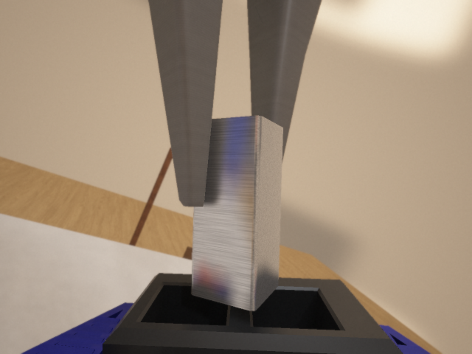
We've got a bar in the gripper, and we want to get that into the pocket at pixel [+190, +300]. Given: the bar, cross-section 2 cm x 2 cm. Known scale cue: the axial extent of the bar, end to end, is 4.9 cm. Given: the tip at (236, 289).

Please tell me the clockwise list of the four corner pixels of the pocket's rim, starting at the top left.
(164, 282), (229, 285), (226, 323), (139, 320)

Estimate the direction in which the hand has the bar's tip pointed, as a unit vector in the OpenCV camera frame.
[-0.03, 1.00, 0.01]

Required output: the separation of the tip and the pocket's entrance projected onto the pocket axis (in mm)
2.9

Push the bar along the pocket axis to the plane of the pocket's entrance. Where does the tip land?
(236, 298)

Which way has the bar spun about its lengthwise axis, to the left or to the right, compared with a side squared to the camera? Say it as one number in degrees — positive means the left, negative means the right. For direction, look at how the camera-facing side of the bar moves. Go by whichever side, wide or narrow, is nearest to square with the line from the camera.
26

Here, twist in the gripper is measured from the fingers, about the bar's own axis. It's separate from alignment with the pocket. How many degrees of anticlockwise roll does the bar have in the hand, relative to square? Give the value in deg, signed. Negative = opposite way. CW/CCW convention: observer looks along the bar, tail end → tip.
20

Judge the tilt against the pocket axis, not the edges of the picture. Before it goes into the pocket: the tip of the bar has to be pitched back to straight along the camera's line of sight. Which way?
Away from the lens

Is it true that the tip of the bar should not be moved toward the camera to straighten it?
Yes

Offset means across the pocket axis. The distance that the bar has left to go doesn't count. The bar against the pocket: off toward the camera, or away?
away

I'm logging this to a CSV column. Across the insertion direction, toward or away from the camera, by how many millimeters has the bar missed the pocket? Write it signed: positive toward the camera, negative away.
-1.1

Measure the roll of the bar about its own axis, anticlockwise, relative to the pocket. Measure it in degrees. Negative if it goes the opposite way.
-26
